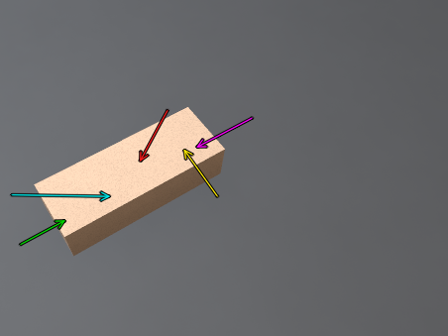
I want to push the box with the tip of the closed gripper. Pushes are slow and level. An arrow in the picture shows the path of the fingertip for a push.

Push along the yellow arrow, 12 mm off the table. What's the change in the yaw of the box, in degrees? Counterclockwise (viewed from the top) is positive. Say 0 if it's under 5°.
29
